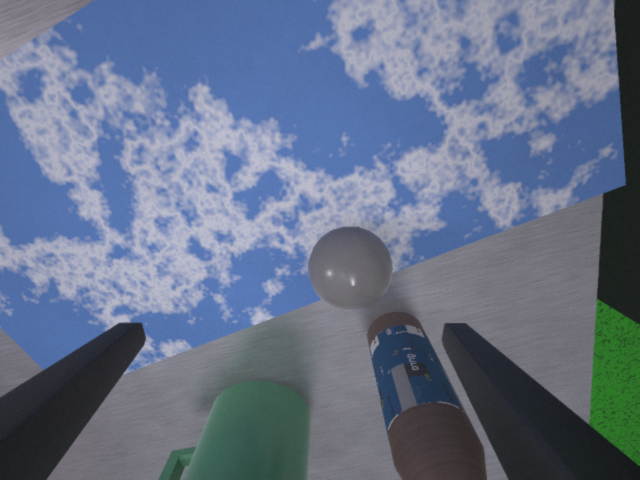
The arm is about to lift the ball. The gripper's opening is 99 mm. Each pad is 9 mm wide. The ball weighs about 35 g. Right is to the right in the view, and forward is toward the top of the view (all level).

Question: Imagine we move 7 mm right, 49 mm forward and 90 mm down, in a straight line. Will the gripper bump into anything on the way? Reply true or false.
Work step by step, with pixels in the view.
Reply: Path of the gripper's tip: (292, 331) to (317, 156)
Height above the table: 95 mm to 5 mm
Nothing is in the way.
Answer: false
